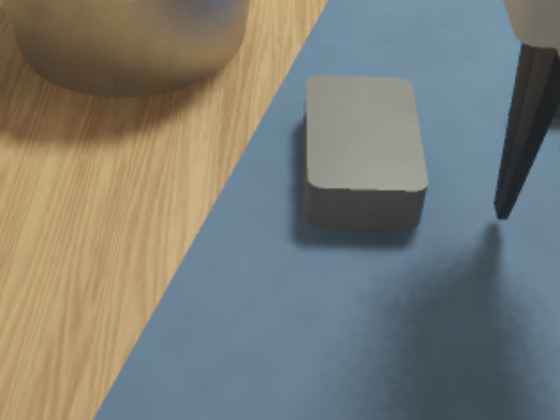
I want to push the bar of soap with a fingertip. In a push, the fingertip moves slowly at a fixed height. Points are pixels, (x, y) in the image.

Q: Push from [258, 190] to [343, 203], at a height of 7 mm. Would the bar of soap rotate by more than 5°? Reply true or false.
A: true
